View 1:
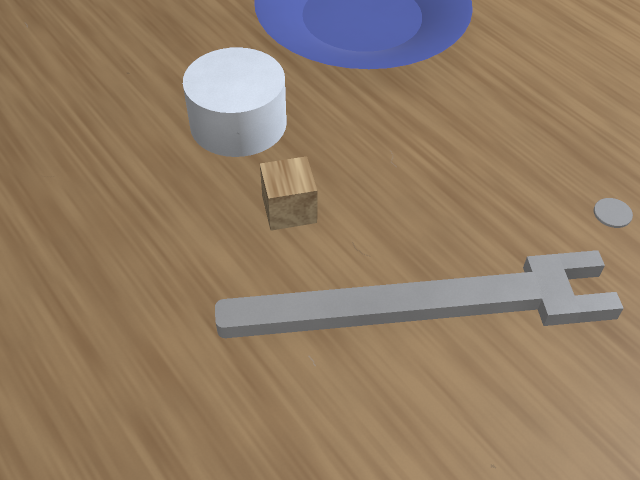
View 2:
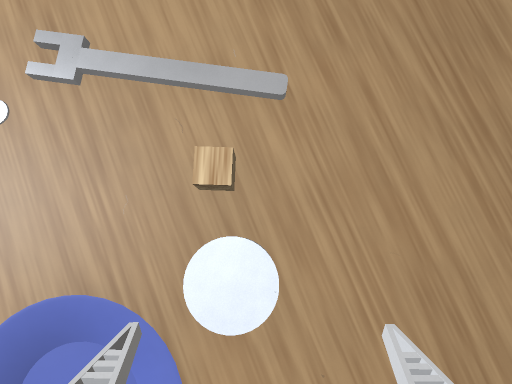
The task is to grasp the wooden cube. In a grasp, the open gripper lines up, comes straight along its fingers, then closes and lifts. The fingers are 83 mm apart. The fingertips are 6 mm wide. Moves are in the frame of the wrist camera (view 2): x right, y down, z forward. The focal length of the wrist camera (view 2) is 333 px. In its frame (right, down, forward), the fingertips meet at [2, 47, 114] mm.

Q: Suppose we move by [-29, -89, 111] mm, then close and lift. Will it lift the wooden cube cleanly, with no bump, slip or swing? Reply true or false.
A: false

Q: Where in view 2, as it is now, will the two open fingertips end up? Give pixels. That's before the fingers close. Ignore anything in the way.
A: [154, 129] and [276, 129]

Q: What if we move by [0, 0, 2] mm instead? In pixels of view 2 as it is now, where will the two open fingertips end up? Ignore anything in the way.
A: [142, 325] and [381, 327]
